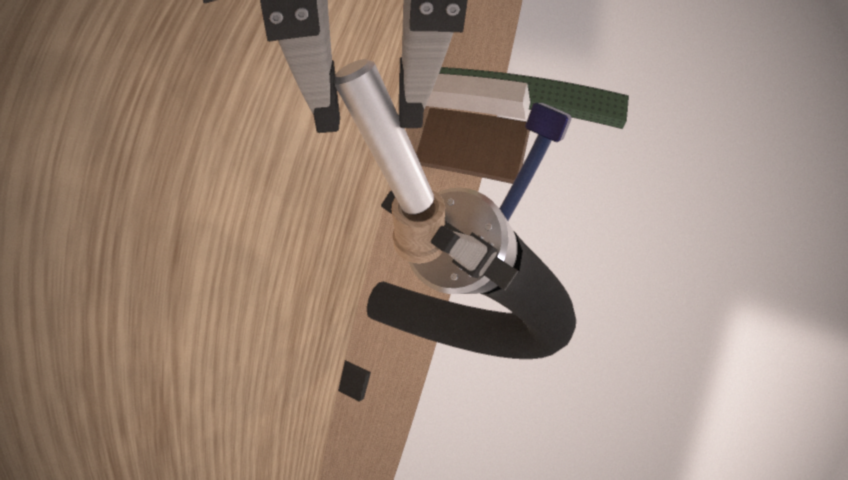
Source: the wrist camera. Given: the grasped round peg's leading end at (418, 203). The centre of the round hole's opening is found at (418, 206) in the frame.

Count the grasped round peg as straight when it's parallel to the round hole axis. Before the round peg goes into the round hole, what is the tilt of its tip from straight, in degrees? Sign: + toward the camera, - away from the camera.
+4°
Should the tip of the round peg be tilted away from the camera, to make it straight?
Yes
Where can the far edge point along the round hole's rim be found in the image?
(418, 193)
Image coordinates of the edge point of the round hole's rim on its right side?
(435, 205)
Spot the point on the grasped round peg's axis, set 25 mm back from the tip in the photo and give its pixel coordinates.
(400, 167)
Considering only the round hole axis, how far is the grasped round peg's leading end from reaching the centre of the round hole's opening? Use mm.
2.3 mm
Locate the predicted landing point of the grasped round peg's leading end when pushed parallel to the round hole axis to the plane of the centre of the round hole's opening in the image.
(418, 206)
